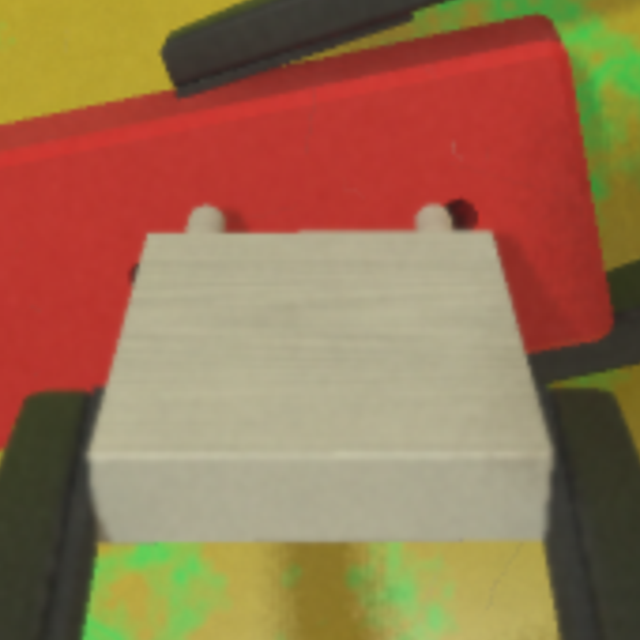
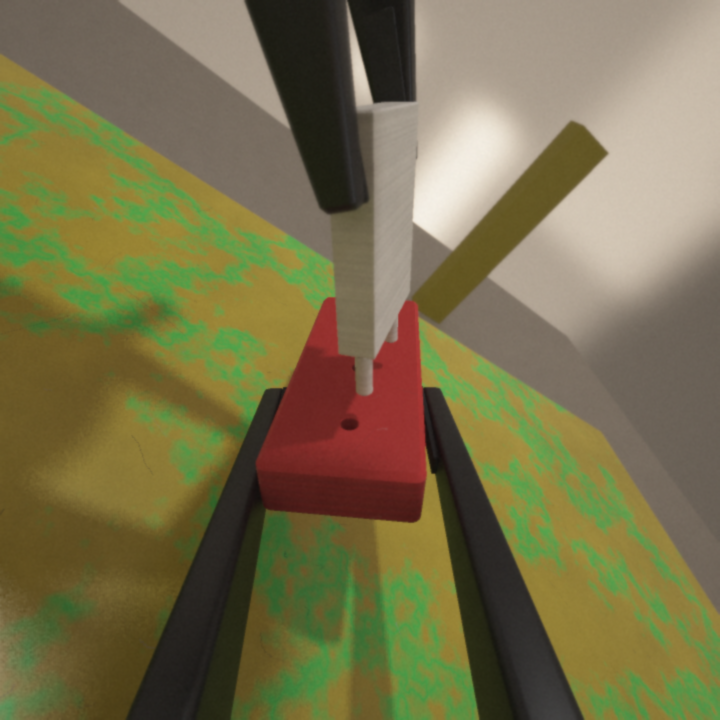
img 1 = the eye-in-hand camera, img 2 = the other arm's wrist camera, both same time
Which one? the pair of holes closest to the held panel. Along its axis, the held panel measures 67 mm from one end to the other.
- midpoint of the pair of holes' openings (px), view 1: (353, 239)
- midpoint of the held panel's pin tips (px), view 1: (319, 220)
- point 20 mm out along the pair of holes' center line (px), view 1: (352, 297)
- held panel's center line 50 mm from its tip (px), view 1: (320, 407)
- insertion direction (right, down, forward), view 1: [0.02, -0.37, 0.93]
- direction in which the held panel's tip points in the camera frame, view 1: [-0.01, -0.40, 0.92]
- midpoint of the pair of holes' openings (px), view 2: (354, 392)
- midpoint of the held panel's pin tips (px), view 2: (378, 363)
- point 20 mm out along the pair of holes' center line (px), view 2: (355, 337)
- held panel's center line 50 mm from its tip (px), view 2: (379, 190)
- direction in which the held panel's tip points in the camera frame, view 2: [0.02, 0.83, 0.55]
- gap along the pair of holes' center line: 9 mm
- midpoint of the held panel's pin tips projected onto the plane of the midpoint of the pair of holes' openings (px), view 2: (377, 388)
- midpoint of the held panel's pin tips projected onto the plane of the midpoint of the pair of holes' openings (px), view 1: (322, 195)
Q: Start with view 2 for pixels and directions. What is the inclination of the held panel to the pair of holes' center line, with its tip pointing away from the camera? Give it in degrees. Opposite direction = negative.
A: 1
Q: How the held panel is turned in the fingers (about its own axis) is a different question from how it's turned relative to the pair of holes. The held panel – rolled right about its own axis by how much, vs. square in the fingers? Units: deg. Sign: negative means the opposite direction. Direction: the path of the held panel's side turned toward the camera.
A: 0
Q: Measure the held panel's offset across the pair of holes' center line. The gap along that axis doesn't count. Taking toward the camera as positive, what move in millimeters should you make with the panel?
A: 2 mm
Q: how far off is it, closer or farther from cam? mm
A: farther, 2 mm
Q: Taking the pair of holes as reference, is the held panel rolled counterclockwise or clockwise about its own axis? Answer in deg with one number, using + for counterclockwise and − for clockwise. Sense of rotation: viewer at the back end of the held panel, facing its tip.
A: -12
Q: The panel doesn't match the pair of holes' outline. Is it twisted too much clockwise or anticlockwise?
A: clockwise
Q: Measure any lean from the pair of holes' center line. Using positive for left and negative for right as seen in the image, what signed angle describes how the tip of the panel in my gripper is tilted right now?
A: -2°
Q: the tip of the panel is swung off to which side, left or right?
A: right
